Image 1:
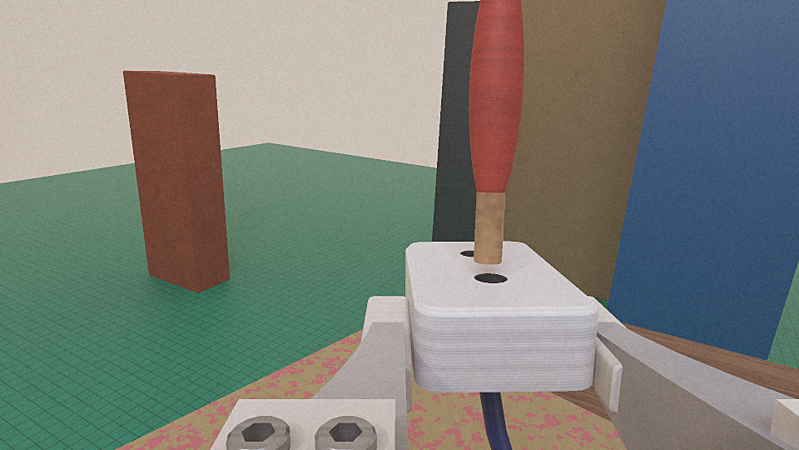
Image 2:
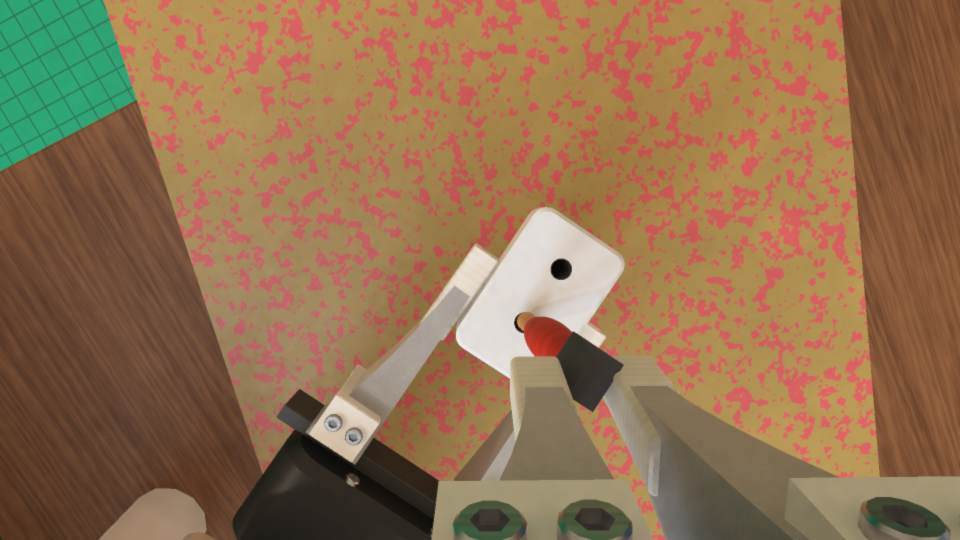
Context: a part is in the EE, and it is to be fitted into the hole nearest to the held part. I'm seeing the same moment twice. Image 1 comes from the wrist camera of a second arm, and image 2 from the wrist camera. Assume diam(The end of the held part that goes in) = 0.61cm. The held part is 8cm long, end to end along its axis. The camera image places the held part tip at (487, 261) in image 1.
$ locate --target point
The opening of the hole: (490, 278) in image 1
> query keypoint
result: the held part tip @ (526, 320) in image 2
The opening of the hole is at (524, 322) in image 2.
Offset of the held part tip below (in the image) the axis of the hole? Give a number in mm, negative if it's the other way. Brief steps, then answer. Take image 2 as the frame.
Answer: Tip at (526, 320), hole at (524, 322)
Gap along the axis ≈ 3.4 mm
Pushed straight in, it lands at (525, 319)
Its miss has a component of 3.7 px up in the image
Scale that way ≈ 2.98 px/mm
Offset = 3.7 / 2.98 = 1.2 mm
Final answer: -1.2
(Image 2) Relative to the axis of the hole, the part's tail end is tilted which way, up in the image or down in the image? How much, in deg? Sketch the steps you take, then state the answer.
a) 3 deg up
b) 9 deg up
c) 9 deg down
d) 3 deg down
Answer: Tip at (526, 320)
50 mm back along its center line: (560, 350)
If it were straight, that would be at (547, 359)
The difference has a component of 9.1 px up in the image
At about 4.09 px/mm, that's 9.1 / 4.09 = 2.2 mm
Its tail end leans asin(2.2 / 50) = 3° that way, so its tip points down in the image
Final answer: a
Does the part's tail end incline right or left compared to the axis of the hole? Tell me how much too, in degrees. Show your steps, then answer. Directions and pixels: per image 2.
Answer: Tip at (526, 320)
50 mm back along its center line: (560, 350)
If it were straight, that would be at (547, 359)
The difference has a component of 13.3 px right
At about 4.16 px/mm, that's 13.3 / 4.16 = 3.2 mm
Its tail end leans asin(3.2 / 50) = 4° that way, so its tip points left
Final answer: right, 4 deg
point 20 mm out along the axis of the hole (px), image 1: (494, 187)
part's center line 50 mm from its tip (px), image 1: (499, 24)
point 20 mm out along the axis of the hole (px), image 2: (531, 335)
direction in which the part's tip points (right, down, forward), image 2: [-0.09, -0.05, 0.99]
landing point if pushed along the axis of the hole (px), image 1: (487, 276)
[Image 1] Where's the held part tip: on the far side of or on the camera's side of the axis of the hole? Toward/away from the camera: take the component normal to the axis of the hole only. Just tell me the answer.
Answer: far side
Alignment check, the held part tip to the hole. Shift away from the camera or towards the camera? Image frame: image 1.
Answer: towards
